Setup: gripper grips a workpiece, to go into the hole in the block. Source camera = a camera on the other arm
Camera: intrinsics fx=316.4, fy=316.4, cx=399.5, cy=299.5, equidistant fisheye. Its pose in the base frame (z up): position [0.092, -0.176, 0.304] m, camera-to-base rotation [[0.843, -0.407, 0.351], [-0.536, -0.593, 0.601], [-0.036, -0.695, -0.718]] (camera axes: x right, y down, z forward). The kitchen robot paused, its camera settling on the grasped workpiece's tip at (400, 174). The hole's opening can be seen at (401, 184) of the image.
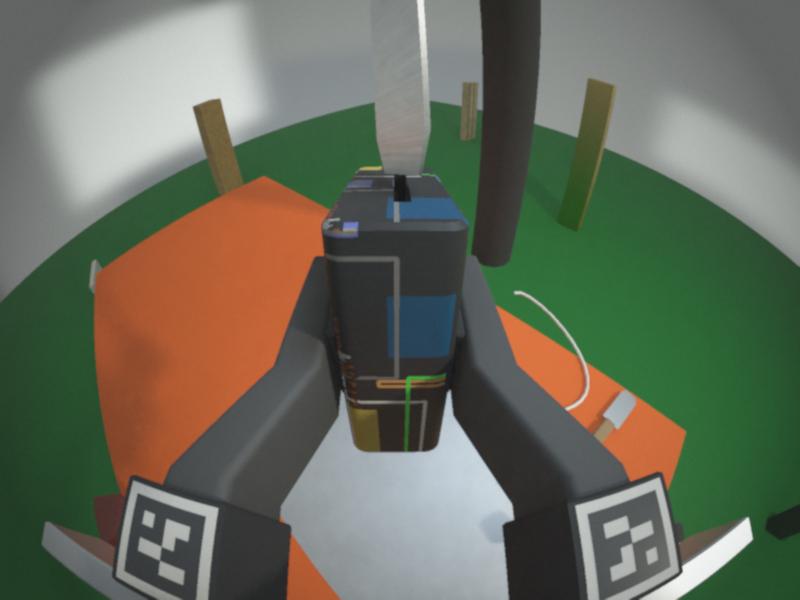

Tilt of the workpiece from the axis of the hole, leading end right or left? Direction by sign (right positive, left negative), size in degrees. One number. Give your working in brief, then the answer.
Leading end at (400, 174)
30 mm back along its center line: (393, 34)
If it were straight, that would be at (401, 28)
The difference has a component of 8.2 px left
At about 5.25 px/mm, that's 8.2 / 5.25 = 1.6 mm
Its tail end leans asin(1.6 / 30) = 3° that way, so its leading end points right
Answer: +3
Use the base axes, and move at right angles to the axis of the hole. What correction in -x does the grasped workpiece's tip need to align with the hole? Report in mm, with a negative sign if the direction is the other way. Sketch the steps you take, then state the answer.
Move right ≈ 0.0 mm, along [0.84, -0.54, -0.04]
Move away from the camera ≈ -2.9 mm, along [0.52, 0.82, -0.24]
x: 0.0 × 0.84 + -2.9 × 0.52 = -1.5 mm
Answer: +1.5
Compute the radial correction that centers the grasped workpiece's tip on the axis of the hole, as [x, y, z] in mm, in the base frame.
[-1.5, -2.4, 0.7]
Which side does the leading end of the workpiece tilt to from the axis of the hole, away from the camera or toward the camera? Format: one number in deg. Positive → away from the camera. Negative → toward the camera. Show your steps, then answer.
If it were straight, the workpiece would be seen about 80° from end-on
It's seen about 87° from end-on
Its tail end leans 87 - 80 = 7° away from the camera, so its leading end points toward the camera
Answer: -7
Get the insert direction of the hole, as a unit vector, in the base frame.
[-0.16, -0.18, -0.97]
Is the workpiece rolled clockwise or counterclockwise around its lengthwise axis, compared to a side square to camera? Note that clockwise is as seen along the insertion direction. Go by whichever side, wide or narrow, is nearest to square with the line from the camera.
counterclockwise
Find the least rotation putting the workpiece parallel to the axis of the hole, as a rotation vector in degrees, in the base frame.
[7, -1, -1]
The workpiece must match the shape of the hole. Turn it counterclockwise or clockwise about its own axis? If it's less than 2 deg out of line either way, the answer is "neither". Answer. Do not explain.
clockwise
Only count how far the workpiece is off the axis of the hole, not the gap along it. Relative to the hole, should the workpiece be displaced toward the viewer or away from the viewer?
Toward the viewer
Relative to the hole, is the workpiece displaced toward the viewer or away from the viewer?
Away from the viewer
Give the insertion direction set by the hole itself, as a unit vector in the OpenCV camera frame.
[-0.01, 0.85, 0.53]
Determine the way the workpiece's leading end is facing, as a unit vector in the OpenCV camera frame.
[0.05, 0.90, 0.43]
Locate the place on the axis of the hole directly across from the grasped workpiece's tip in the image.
(401, 176)
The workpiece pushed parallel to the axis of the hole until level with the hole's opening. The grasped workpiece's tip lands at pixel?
(400, 182)
